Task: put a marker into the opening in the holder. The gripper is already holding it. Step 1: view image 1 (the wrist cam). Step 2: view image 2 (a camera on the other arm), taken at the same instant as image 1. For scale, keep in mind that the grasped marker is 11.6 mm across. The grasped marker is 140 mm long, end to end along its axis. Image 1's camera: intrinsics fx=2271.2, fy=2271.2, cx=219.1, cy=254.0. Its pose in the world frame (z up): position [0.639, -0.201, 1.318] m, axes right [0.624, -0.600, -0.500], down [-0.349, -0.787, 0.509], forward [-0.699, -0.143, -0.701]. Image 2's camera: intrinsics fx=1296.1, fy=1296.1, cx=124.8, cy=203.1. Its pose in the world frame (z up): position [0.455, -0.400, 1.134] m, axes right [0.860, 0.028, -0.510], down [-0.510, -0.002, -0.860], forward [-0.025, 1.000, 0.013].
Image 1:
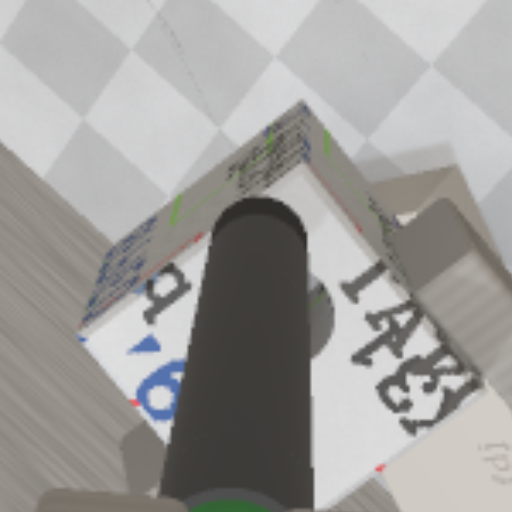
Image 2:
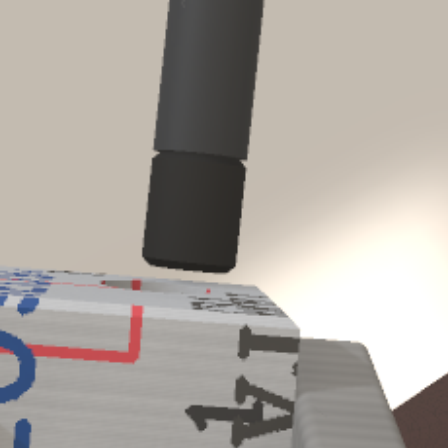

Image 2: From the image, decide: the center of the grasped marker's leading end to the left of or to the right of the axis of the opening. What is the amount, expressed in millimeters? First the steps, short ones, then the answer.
Leading end at (187, 269), opening at (156, 286)
Gap along the axis ≈ 1.7 mm
Pushed straight in, it lands at (186, 282)
Its miss has a component of 30.4 px to the right
Scale that way ≈ 8.42 px/mm
Offset = 30.4 / 8.42 = 3.6 mm
Answer: Right, 3.6 mm
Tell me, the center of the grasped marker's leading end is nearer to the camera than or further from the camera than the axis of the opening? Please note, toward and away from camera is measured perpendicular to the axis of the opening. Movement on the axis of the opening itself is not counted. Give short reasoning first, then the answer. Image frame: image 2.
Image 2: leading end at (187, 269), opening at (156, 286)
Image 1: leading end at (259, 242), opening at (280, 316)
Let g be the gap along the axis, d the offset away from image 2's camera, and s the offset to the right in image 2
s ≈ 3.6 mm
In image 2 it looks 2.5 mm out along the axis: 1.0 g + 0.09 d = 2.5
In image 1 it looks -8.8 mm out along the axis: 0.26 g - 0.76 d - 0.59 s = -8.8
Solving: g = 1.7 mm, d = 9.4 mm
Answer: Further
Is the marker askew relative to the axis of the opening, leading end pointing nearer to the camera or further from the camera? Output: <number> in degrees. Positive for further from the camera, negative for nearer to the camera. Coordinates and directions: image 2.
-2
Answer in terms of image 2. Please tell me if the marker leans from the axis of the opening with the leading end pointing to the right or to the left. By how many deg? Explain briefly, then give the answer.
Leading end at (187, 269)
20 mm back along its center line: (205, 106)
If it were straight, that would be at (200, 106)
The difference has a component of 4.6 px to the right
At about 8.19 px/mm, that's 4.6 / 8.19 = 0.6 mm
Its back end leans asin(0.6 / 20) = 2° that way, so its leading end points to the left
Answer: Left, 2°
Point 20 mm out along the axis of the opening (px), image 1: (278, 362)
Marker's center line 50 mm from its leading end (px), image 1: (250, 336)
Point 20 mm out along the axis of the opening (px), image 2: (169, 113)
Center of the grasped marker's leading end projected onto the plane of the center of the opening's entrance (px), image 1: (259, 239)
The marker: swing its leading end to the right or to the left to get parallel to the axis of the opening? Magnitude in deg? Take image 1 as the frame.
0°
